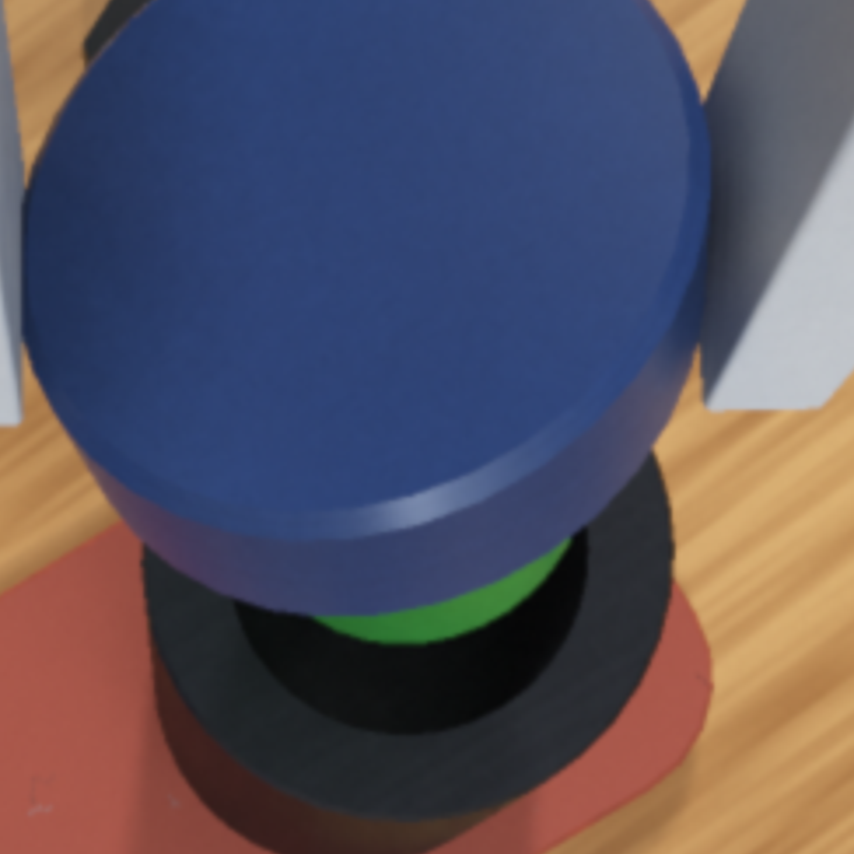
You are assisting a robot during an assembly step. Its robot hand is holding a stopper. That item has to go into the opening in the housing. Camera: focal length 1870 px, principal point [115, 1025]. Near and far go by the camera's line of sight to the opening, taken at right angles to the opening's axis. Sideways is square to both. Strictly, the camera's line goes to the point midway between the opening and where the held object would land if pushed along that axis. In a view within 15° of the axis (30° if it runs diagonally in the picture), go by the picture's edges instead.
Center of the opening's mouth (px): [407, 554]
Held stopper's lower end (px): [415, 485]
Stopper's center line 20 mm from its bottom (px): [372, 318]
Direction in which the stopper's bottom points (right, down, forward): [0.27, 0.18, 0.95]
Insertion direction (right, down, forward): [0.04, -0.01, 1.00]
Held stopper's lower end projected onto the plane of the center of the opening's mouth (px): [398, 524]
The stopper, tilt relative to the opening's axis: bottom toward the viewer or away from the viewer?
Toward
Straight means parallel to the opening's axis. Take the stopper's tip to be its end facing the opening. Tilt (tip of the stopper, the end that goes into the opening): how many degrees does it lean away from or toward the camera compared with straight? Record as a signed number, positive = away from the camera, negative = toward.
-5°
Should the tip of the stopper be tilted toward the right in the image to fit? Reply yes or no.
no
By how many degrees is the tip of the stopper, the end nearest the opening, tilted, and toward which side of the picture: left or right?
17° to the right
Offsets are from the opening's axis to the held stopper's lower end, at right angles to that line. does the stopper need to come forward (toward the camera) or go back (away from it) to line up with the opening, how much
forward, 1.7 mm
